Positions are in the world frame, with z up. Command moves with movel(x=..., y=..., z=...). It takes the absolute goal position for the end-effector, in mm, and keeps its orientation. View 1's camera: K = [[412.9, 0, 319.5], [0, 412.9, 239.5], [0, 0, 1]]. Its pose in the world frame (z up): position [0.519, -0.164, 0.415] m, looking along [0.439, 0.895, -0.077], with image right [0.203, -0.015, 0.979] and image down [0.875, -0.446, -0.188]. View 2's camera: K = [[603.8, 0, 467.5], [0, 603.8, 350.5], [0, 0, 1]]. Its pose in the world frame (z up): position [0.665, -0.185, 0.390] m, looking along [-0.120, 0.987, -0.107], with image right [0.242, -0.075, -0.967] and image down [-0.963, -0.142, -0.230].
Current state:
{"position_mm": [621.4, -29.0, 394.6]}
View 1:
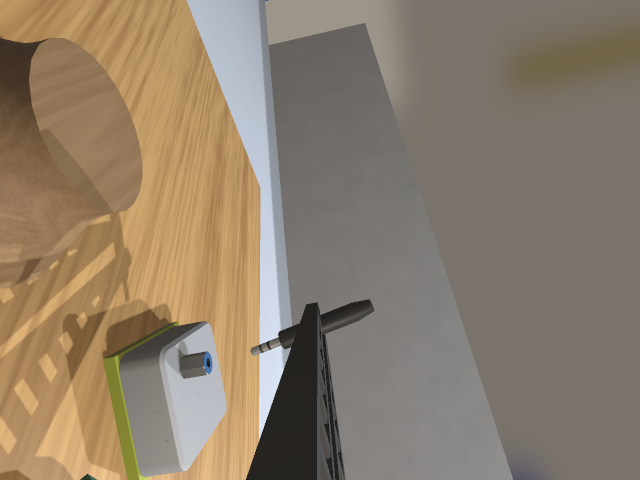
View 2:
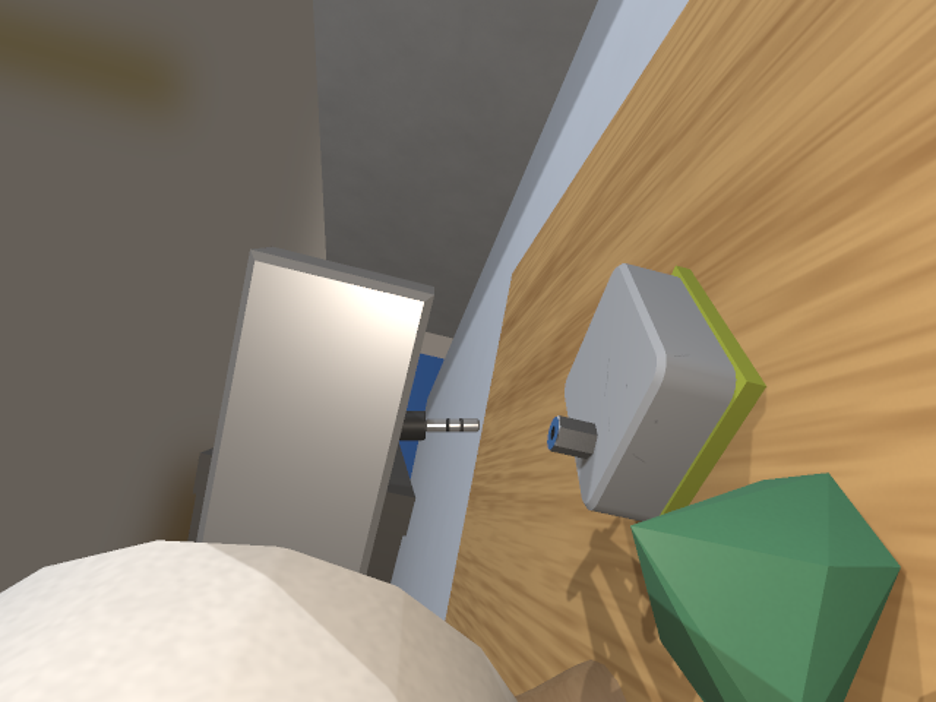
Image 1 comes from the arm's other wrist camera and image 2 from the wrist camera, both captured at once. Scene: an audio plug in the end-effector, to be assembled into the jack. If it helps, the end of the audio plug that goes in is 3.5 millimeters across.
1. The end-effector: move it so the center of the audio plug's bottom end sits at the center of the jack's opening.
movel(x=623.5, y=-28.2, z=375.0)
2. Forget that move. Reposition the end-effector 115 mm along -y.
movel(x=621.4, y=-144.0, z=394.6)
